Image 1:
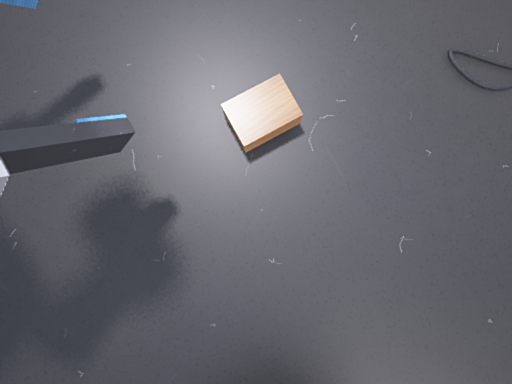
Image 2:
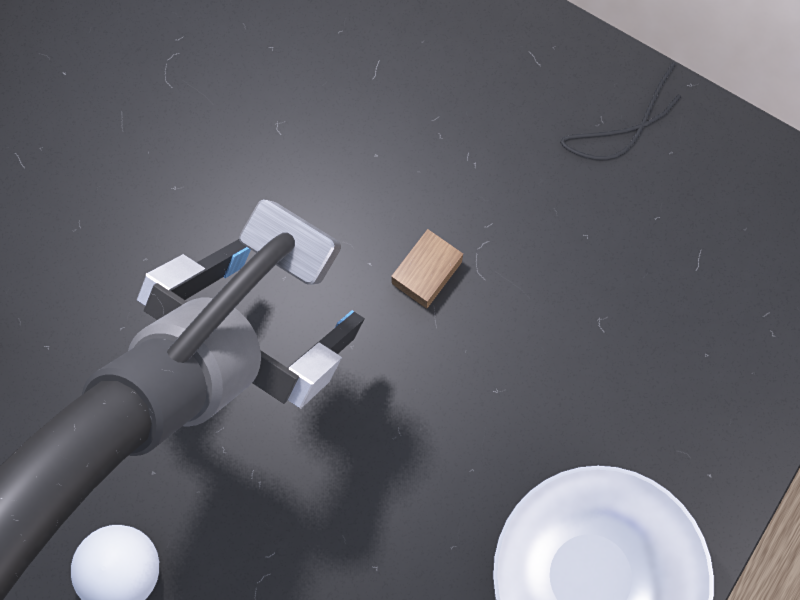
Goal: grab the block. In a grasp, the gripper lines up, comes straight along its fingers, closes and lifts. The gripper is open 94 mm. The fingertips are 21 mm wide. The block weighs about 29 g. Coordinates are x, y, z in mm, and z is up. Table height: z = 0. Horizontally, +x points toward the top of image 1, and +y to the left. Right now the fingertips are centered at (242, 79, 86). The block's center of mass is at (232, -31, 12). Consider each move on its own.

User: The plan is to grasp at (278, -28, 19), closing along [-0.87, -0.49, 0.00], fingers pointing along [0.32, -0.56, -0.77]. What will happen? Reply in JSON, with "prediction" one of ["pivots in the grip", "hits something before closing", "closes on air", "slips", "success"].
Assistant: {"prediction": "hits something before closing"}

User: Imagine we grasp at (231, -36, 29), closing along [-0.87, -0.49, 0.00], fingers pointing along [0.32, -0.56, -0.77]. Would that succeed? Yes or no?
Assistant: Yes

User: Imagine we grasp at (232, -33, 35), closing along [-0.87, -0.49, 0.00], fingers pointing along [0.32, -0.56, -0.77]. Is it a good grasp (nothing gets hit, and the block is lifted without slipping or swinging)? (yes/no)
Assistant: no

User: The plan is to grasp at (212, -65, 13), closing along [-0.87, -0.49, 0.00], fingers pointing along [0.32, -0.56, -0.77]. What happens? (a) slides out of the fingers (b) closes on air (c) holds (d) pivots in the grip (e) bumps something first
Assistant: e

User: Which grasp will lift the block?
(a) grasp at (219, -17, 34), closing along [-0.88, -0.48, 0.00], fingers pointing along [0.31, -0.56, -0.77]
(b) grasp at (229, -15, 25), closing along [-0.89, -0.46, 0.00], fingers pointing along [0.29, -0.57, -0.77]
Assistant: (b)

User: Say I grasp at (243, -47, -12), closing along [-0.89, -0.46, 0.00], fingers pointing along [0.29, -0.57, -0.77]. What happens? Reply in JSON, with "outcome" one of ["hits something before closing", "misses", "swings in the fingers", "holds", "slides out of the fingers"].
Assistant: {"outcome": "hits something before closing"}
